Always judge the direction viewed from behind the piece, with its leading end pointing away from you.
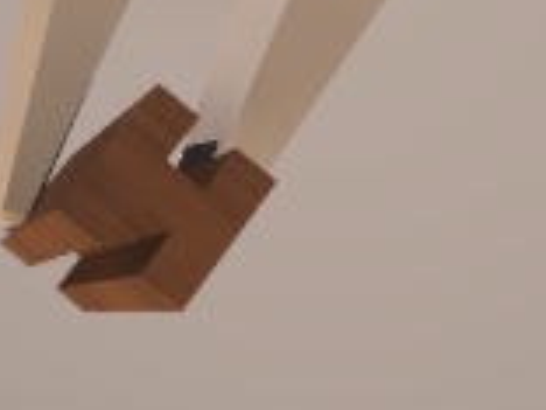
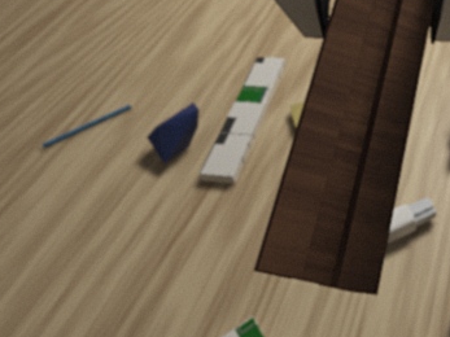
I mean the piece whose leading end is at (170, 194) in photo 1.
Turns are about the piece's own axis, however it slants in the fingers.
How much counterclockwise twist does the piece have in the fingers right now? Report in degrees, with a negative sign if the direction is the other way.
16.0

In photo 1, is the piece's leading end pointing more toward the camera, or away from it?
toward
